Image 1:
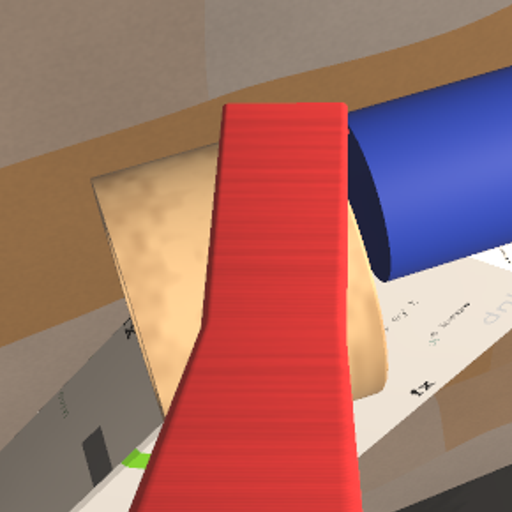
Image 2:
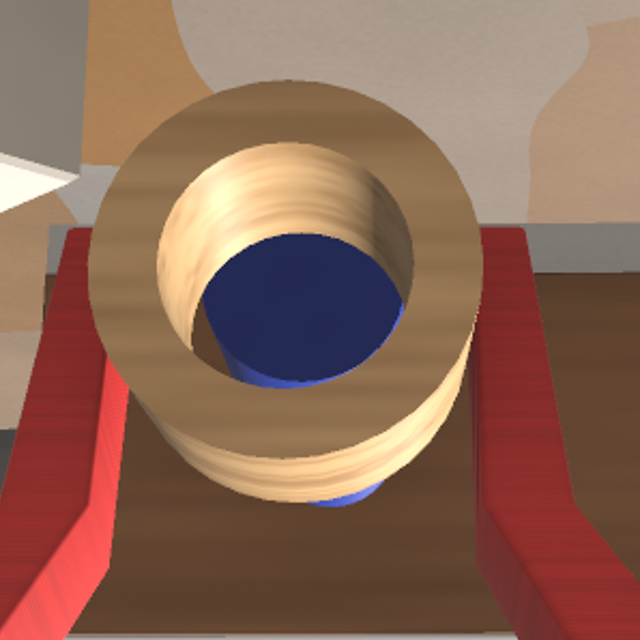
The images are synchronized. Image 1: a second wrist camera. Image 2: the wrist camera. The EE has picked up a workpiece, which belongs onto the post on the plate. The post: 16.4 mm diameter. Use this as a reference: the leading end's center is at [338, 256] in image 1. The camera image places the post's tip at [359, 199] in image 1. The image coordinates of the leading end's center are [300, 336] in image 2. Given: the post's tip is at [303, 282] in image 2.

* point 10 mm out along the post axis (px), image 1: [258, 229]
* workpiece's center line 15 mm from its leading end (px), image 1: [179, 304]
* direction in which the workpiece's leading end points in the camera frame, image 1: [0.94, -0.29, 0.19]
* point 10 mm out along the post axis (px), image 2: [296, 245]
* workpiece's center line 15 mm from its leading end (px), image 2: [289, 281]
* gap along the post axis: 4.1 mm
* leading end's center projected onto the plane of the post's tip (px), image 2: [302, 348]
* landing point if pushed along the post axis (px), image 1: [380, 243]
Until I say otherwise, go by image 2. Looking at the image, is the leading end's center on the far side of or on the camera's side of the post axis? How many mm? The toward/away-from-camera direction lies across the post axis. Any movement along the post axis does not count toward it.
camera's side, 5.4 mm
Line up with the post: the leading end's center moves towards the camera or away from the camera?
away
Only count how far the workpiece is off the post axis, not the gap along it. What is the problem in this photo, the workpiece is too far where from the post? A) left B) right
A
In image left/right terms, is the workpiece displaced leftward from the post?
Yes
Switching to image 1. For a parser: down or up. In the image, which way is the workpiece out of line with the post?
down
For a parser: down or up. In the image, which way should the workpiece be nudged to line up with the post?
up
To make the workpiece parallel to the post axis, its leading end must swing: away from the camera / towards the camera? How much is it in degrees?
0 degrees
